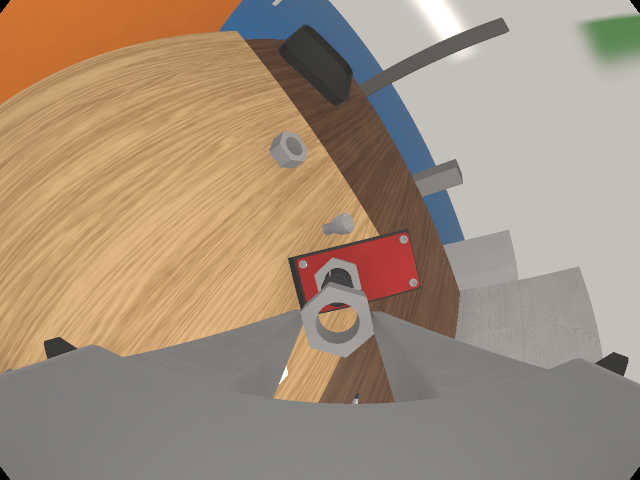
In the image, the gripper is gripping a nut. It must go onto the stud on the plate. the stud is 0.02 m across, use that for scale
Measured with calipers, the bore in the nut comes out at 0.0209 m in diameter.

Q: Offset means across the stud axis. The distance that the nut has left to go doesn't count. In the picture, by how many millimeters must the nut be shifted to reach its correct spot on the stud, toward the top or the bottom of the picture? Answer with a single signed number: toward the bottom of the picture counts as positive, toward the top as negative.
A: -10.7 mm
